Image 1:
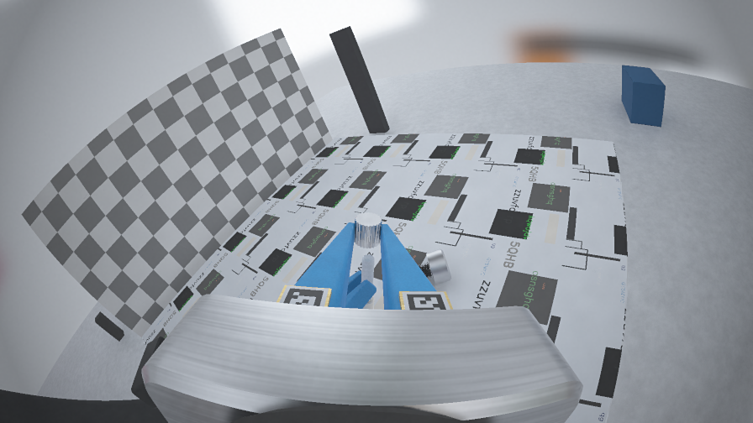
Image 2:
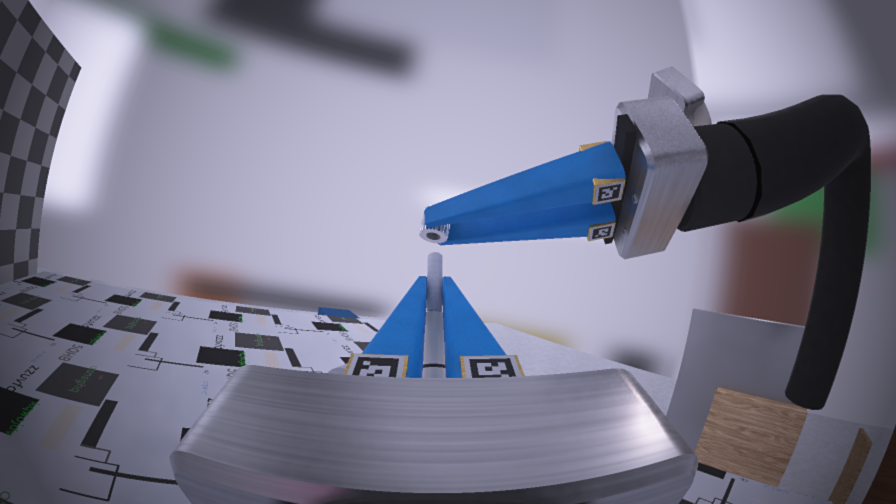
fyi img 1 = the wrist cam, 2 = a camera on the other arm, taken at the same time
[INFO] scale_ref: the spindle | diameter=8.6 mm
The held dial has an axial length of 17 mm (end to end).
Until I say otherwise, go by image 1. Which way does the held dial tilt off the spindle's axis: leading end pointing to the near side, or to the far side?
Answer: far side

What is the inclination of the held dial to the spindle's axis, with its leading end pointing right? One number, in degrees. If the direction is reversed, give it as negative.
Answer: -1

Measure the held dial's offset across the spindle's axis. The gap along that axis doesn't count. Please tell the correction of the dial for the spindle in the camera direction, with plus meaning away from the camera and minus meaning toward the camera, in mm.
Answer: -0.9 mm

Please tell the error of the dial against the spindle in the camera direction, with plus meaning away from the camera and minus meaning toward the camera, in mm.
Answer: +0.9 mm
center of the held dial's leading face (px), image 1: (367, 240)
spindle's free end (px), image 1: (368, 256)
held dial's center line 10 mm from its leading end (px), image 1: (367, 228)
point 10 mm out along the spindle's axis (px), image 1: (369, 243)
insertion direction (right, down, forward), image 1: [-0.05, 0.94, 0.34]
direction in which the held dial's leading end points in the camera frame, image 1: [-0.07, 0.87, 0.49]
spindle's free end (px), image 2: (435, 254)
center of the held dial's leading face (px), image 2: (433, 236)
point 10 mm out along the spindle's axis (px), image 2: (435, 239)
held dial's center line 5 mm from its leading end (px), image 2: (434, 229)
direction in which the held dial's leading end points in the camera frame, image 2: [-0.16, 0.88, -0.45]
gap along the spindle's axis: 11.7 mm
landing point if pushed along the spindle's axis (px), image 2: (432, 253)
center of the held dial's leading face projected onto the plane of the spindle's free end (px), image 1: (366, 256)
